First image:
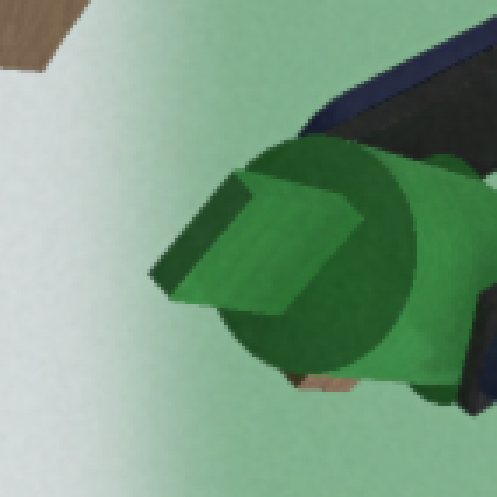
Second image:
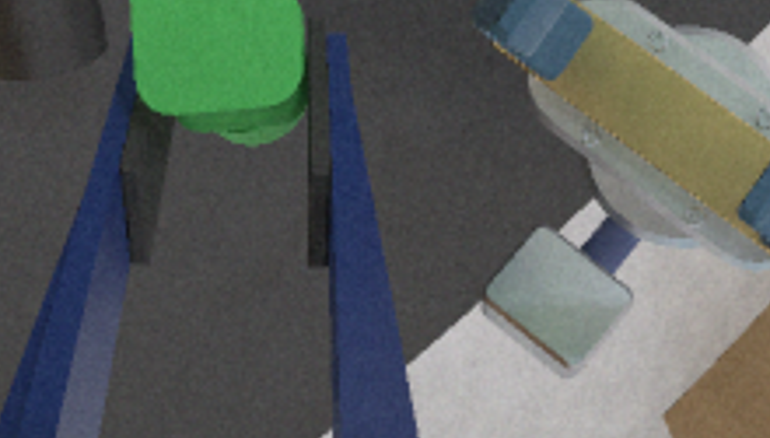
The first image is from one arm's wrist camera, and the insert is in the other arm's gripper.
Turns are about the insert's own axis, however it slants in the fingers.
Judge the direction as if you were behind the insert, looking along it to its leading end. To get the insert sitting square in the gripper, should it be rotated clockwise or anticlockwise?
Clockwise

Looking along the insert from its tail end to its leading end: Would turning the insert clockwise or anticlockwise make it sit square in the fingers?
Clockwise

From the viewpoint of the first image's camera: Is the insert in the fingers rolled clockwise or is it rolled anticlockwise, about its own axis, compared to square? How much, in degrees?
6° clockwise
